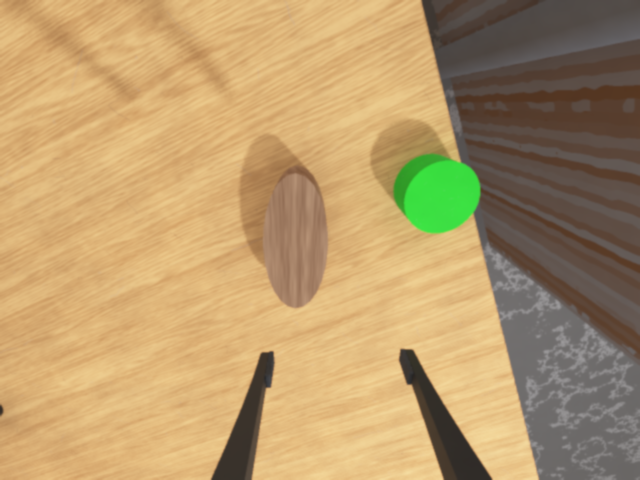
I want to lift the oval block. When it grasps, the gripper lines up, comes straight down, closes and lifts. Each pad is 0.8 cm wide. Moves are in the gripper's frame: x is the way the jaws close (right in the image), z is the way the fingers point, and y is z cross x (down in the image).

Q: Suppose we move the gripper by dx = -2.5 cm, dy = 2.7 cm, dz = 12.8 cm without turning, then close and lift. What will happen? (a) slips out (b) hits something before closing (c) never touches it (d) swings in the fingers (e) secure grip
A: e

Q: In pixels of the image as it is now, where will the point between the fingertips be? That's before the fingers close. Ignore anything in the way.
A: (298, 270)

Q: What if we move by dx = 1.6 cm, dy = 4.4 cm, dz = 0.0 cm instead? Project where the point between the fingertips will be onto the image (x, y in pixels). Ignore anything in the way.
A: (365, 414)

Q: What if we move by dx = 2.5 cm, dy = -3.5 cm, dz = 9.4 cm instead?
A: (362, 219)

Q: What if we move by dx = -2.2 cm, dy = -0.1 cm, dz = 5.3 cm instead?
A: (297, 291)

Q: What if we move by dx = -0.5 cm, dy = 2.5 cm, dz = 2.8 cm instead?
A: (323, 351)

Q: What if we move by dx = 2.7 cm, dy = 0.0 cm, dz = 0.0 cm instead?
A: (391, 354)

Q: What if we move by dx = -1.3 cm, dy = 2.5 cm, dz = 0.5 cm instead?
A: (310, 384)

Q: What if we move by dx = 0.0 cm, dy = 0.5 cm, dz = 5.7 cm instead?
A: (330, 295)
